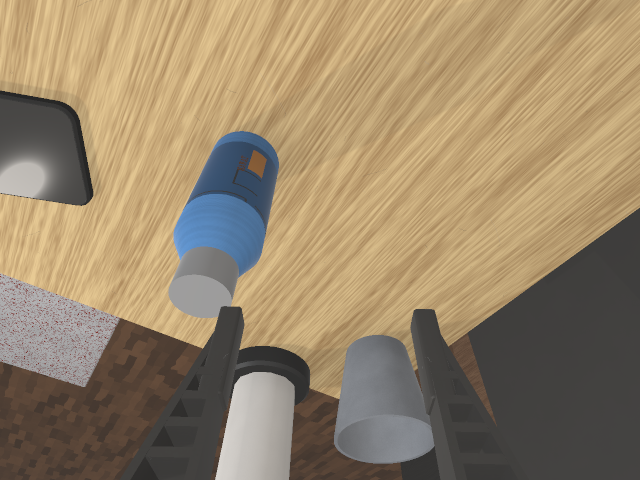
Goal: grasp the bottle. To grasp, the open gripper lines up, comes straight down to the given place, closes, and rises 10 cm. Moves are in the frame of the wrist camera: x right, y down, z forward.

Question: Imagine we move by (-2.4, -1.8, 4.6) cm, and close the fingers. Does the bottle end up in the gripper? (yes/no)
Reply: no
